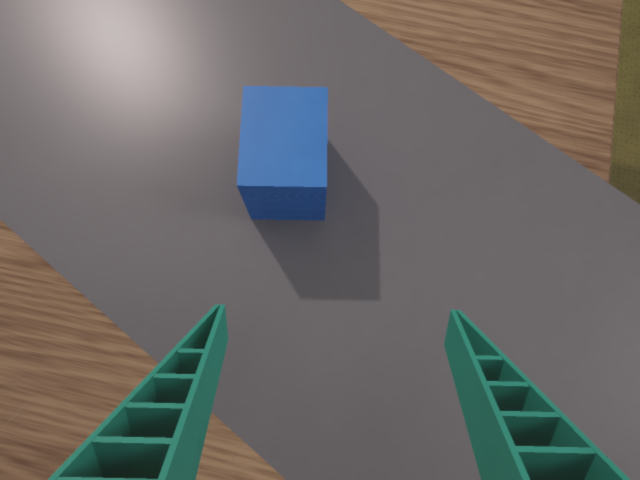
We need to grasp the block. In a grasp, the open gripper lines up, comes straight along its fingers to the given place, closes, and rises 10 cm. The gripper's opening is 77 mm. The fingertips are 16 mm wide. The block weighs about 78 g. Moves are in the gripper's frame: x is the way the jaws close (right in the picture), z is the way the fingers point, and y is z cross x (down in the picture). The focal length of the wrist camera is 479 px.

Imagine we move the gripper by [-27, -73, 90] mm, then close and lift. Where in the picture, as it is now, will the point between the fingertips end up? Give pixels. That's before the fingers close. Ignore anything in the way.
[278, 60]

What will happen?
The fingers miss it, and close on air.

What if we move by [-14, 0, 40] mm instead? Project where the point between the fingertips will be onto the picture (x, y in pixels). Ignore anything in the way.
[302, 262]

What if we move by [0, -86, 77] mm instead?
[341, 31]

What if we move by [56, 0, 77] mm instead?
[448, 225]

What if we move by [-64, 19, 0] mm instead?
[161, 361]
